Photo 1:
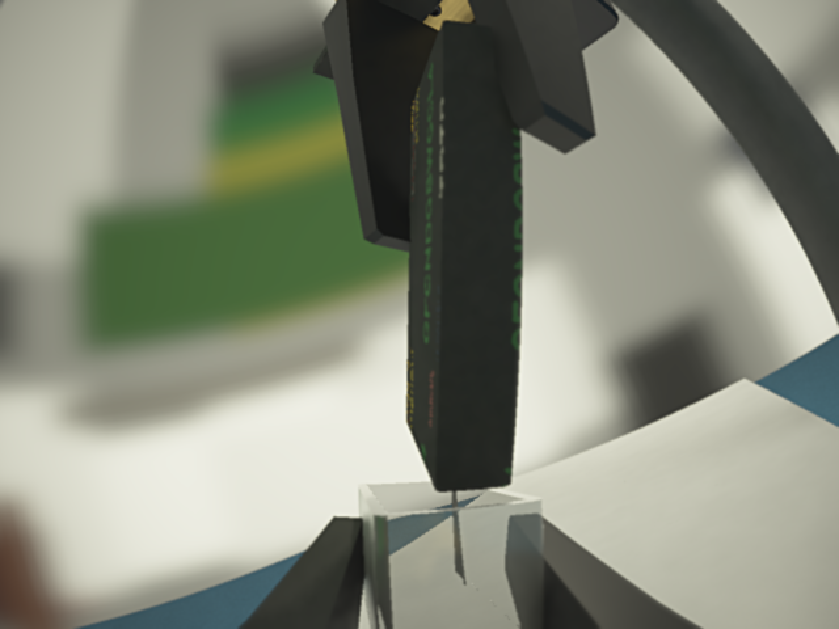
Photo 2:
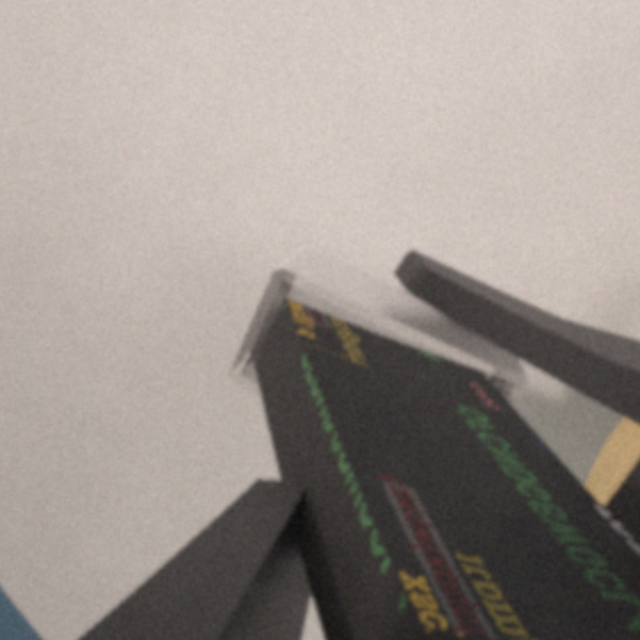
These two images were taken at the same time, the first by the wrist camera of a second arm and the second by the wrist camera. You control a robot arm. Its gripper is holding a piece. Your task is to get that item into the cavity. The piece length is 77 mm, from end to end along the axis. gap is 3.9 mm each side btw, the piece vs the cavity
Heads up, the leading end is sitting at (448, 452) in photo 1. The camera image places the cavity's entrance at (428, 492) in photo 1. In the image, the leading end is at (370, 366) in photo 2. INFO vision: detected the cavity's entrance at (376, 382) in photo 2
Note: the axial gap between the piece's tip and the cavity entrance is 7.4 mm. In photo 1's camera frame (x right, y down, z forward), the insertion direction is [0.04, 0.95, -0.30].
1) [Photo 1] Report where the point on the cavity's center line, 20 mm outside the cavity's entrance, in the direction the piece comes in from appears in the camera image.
(423, 389)
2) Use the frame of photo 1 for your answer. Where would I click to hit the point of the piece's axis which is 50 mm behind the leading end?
(455, 195)
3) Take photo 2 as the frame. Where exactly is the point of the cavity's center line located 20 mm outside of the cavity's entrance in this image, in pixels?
(365, 423)
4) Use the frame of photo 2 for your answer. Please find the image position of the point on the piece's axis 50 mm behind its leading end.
(472, 541)
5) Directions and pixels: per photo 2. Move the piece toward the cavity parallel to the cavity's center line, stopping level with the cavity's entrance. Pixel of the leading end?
(374, 353)
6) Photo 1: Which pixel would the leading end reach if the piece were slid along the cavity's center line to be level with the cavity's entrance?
(450, 488)
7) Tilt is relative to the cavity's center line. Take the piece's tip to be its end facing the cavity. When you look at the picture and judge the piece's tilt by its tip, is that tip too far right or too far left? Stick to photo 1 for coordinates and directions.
The tip is too far left.
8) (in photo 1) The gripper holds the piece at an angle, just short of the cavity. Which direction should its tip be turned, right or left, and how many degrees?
Right, 5 degrees
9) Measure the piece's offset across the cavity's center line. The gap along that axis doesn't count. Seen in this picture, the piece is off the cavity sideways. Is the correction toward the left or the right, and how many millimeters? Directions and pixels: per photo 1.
Toward the left, 4.3 mm
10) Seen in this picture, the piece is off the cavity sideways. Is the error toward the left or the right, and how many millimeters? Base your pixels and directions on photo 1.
Toward the right, 4.3 mm
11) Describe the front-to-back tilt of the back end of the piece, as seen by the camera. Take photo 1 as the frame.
Leaning toward the camera
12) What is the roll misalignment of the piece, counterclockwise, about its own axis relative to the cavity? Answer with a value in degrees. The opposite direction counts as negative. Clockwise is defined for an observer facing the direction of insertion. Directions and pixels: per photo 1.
-2
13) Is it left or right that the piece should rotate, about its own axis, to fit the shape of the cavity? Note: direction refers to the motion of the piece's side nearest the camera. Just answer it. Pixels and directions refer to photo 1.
Right
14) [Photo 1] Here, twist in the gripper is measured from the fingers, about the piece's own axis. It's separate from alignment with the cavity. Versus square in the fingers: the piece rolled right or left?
Left
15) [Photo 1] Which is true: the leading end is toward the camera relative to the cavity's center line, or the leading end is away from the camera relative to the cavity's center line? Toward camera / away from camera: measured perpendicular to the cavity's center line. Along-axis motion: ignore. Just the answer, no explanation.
Away
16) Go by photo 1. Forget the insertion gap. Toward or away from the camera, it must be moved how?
Toward the camera
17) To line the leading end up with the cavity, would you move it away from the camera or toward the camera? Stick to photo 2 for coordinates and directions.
Away
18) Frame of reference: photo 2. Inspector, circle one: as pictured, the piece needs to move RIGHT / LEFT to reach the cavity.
Right
